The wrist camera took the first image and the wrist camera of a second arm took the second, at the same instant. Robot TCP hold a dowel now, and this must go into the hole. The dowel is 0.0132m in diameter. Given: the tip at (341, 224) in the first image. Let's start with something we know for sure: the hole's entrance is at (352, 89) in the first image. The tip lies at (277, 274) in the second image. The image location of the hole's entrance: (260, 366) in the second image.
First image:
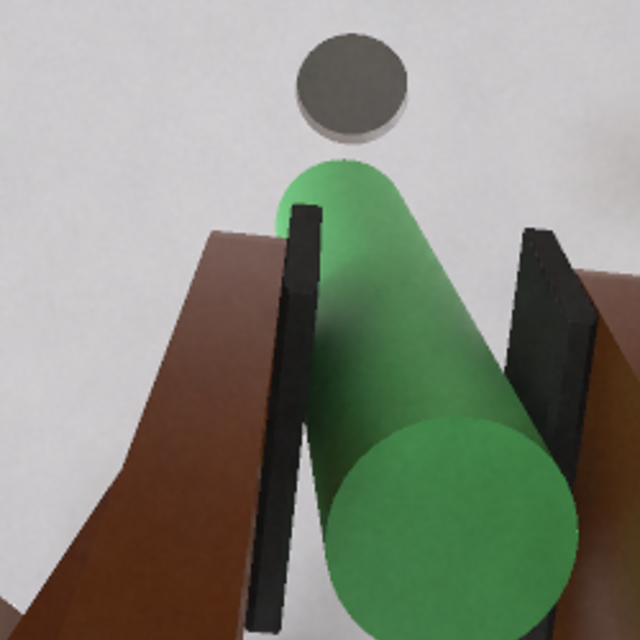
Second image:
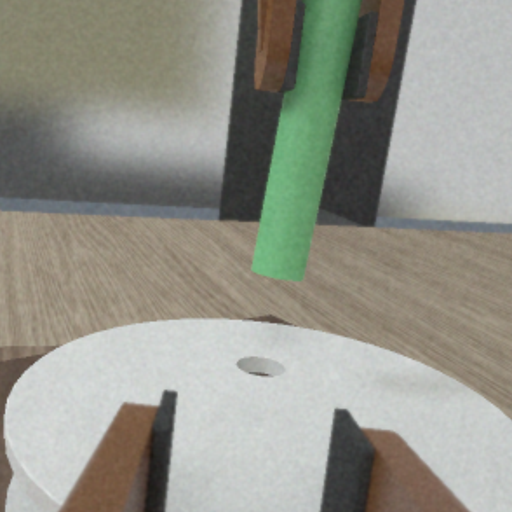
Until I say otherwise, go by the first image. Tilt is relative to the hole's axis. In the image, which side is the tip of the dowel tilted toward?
Left
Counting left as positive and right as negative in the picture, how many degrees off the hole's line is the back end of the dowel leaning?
-5°
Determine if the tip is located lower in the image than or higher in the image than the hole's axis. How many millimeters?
lower, 7.5 mm
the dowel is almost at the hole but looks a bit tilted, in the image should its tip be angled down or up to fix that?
its tip should be angled up.
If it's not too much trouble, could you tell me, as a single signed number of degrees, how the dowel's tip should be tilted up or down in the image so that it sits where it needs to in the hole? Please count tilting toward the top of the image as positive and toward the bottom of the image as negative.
+4°
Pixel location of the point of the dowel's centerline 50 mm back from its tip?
(407, 411)
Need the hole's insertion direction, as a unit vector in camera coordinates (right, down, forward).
[0.00, -0.19, 0.98]
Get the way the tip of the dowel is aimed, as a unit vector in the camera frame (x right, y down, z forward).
[-0.08, -0.11, 0.99]
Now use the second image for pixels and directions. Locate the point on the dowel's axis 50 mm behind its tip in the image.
(319, 62)
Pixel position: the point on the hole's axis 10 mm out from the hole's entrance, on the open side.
(265, 332)
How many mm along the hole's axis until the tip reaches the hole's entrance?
28.0 mm
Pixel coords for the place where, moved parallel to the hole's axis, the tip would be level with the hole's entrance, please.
(263, 377)
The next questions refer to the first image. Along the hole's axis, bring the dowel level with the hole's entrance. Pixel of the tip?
(341, 150)
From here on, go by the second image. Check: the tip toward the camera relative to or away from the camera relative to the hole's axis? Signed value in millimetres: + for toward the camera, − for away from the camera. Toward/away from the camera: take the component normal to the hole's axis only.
7.5
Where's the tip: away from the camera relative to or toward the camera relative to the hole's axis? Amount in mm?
toward, 7.5 mm
